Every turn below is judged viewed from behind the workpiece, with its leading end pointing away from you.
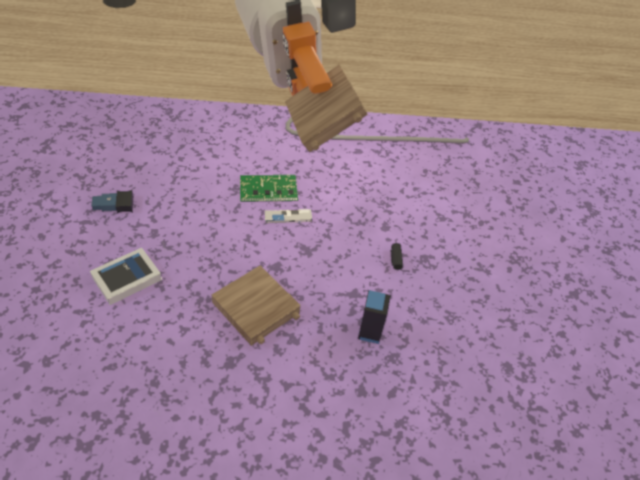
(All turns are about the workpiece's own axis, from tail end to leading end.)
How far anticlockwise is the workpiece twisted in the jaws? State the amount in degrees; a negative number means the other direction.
-27
